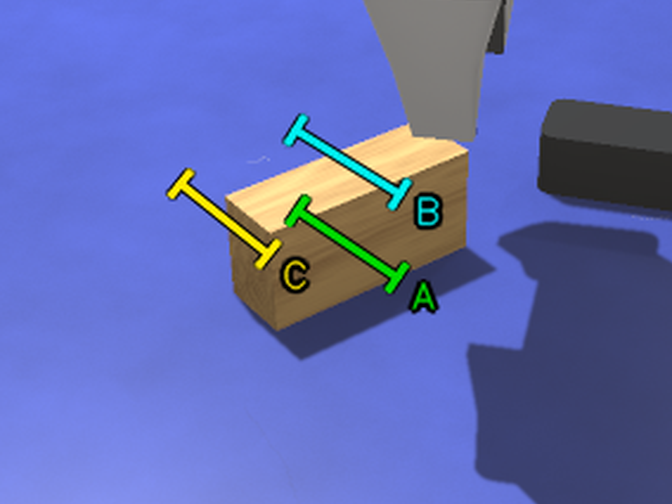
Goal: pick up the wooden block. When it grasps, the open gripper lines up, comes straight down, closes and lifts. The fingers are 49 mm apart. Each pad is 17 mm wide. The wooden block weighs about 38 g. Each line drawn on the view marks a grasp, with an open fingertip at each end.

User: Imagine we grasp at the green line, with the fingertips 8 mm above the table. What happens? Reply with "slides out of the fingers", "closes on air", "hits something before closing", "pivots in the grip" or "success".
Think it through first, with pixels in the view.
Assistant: Open fingertips: (297, 210) and (397, 277)
Way in: clear.
The fingers overlap it by 27 mm from their tips.
Width at the pads: 24 mm
Once gripped, the pads press on it head-on.
Weight: about 38 g
Center of mass: (350, 222), 0 mm horizontally from the middle of where it's gripped
The pads can hold that.
Answer: success
